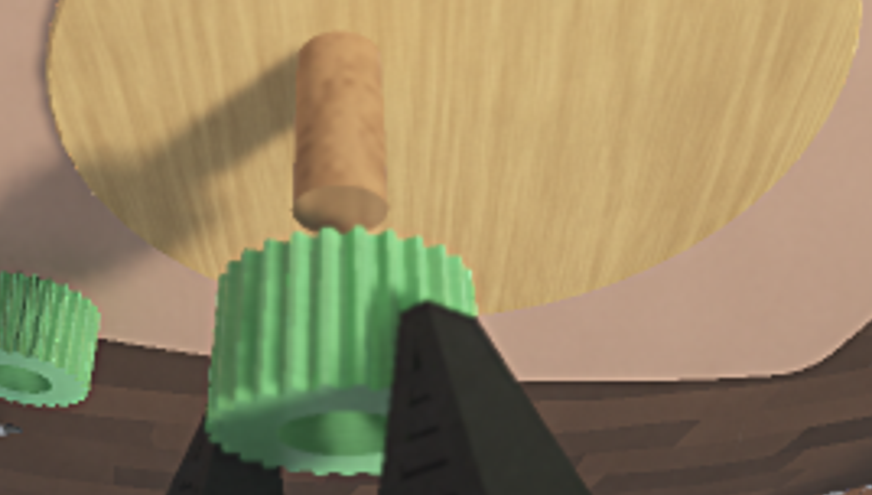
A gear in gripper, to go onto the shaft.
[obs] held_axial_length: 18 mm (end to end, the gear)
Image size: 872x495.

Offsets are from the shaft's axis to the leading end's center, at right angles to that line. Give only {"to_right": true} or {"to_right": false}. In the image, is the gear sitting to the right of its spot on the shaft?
{"to_right": true}

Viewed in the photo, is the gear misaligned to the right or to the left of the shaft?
Right

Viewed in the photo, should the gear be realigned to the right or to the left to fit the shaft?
Left
